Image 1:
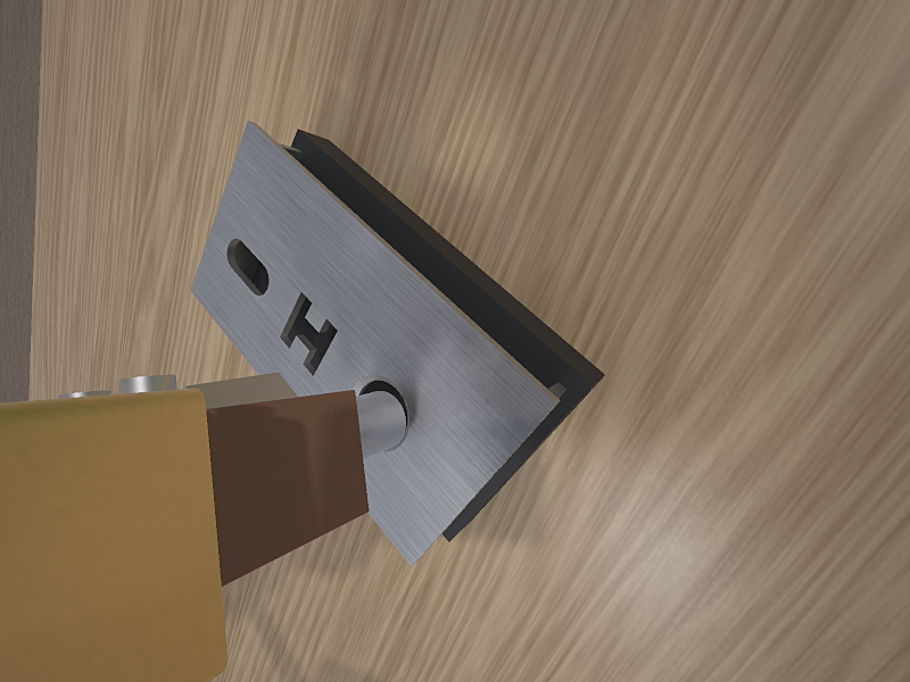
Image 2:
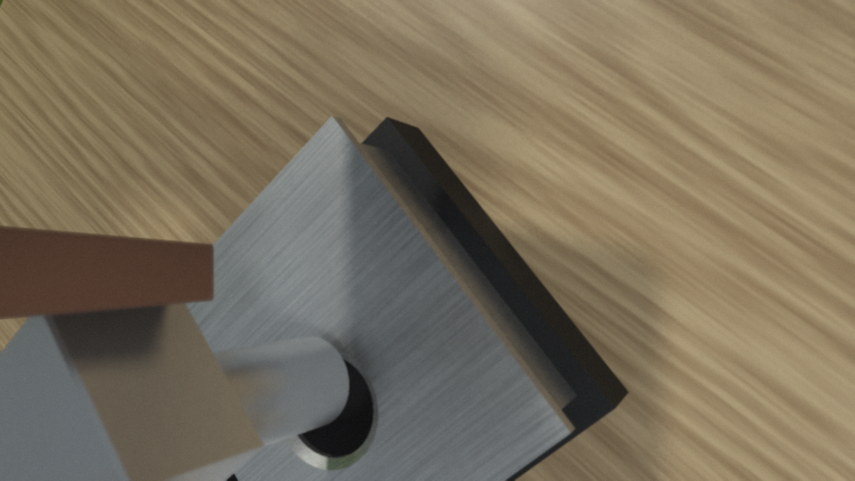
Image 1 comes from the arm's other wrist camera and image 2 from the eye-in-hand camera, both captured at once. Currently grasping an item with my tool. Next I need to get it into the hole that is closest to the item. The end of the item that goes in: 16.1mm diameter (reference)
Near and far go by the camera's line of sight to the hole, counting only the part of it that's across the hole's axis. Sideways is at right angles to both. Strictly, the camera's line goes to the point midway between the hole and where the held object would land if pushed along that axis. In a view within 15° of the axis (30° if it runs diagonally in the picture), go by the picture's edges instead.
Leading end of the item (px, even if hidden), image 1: (387, 417)
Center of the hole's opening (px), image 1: (378, 413)
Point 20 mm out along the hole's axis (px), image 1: (326, 433)
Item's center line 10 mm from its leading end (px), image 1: (363, 426)
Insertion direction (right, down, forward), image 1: [0.51, -0.12, 0.85]
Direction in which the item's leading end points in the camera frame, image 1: [0.50, -0.07, 0.86]
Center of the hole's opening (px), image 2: (324, 407)
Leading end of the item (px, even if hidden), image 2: (319, 379)
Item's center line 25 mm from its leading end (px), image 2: (217, 404)
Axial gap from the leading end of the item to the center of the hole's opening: 3 mm
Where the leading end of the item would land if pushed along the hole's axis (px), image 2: (328, 376)
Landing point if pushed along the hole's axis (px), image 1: (393, 415)

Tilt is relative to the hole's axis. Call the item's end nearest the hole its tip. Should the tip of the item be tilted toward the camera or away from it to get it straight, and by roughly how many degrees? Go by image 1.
Toward the camera, 2°

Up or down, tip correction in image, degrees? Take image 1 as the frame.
Up 2°

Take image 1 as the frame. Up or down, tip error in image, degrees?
Down 2°

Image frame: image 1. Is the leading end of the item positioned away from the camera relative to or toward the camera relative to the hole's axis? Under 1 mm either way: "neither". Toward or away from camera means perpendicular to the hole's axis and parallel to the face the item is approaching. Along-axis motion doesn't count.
Toward

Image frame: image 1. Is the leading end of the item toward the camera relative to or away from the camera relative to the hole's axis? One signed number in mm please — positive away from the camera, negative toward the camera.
-6

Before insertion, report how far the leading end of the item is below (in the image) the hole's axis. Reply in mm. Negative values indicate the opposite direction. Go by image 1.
2
